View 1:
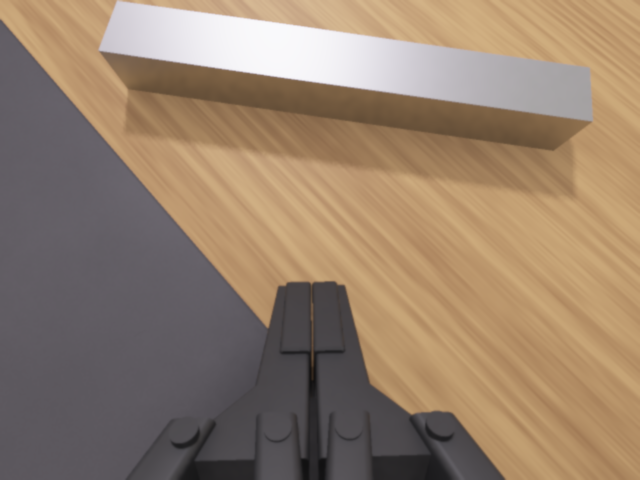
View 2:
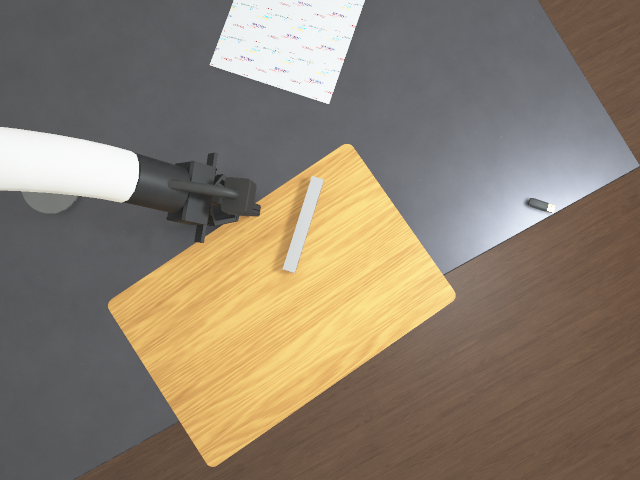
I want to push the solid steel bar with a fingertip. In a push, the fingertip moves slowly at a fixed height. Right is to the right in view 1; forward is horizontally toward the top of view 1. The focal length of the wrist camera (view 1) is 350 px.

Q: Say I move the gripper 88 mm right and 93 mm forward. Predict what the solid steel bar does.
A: It slides, and turns counterclockwise by about 25° (seen from above).
